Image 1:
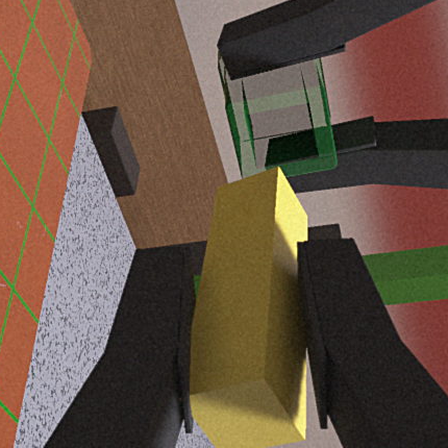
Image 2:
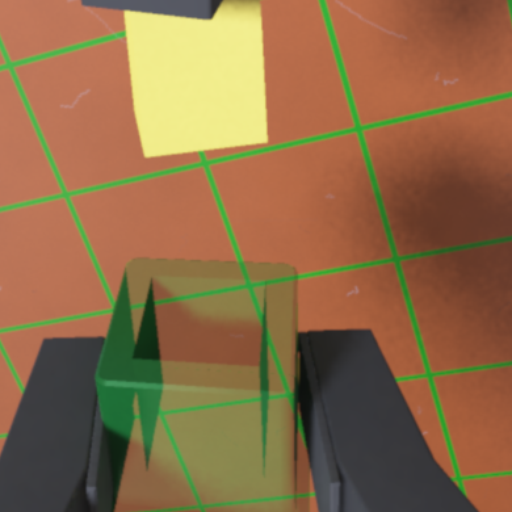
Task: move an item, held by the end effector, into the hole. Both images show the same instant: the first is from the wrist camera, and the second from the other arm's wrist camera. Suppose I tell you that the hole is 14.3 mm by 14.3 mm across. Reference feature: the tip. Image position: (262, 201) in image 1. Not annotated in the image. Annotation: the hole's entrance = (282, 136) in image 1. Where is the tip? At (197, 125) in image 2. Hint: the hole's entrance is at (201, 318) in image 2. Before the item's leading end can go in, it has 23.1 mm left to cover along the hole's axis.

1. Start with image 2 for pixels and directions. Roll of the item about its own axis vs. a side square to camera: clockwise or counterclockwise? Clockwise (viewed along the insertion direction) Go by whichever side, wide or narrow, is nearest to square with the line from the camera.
counterclockwise

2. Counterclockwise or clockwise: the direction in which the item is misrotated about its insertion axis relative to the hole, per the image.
counterclockwise

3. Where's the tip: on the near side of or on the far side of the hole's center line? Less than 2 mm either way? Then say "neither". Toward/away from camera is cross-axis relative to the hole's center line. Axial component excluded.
far side

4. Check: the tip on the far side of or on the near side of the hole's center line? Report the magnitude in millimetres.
6 mm to the far side
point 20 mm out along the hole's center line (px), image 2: (190, 177)
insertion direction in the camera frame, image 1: [0.04, -0.43, 0.90]
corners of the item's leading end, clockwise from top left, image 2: (134, 111), (243, 98), (267, 142), (145, 157)
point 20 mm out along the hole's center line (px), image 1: (290, 188)
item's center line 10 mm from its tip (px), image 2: (190, 41)

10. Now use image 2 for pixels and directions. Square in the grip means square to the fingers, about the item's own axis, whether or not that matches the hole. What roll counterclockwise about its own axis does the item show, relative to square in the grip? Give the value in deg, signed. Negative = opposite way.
23.7
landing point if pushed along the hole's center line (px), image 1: (256, 140)
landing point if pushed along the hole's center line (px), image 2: (208, 285)
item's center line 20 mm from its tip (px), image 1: (255, 276)
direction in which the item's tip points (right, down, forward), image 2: [0.10, 0.93, 0.36]

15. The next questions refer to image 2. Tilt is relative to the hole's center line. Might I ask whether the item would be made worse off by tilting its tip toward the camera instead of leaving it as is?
Yes

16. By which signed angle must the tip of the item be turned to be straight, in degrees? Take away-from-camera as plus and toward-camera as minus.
+7.4°

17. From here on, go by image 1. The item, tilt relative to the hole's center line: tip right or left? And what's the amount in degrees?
7.2 deg right

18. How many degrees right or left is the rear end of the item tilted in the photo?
7.2° left.
